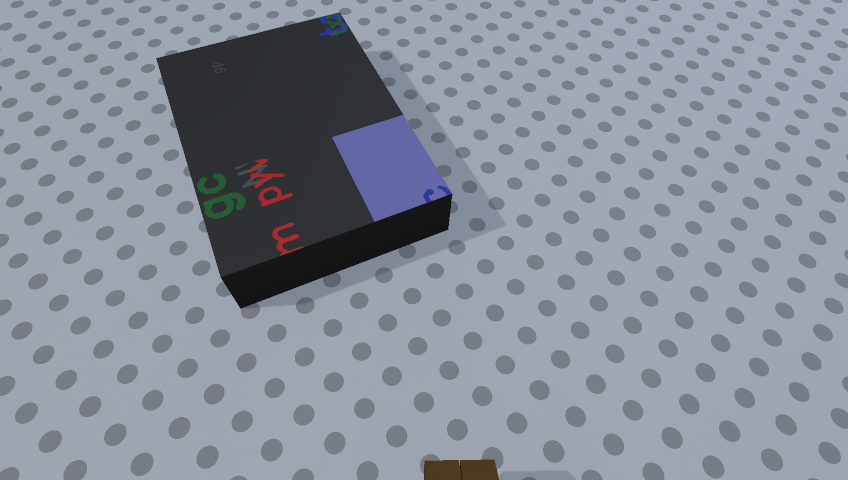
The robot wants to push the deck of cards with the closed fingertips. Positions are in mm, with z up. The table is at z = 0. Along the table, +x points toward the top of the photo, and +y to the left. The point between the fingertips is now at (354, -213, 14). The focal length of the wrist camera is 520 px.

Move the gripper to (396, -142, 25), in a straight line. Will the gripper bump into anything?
No.
